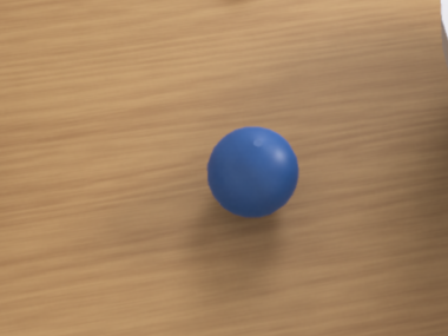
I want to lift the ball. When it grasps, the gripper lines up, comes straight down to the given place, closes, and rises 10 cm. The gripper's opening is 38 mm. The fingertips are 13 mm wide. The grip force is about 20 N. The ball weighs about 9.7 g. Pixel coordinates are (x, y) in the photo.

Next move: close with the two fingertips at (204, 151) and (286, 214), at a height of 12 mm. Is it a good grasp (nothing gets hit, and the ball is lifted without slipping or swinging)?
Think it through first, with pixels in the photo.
Way in: clear.
The fingers overlap it by 20 mm from their tips.
Width at the pads: 30 mm
Once gripped, the pads press on it head-on.
Weight: about 9.7 g
Center of mass: (252, 172), 3 mm horizontally from the middle of where it's gripped
The pads can hold that.
Answer: Yes
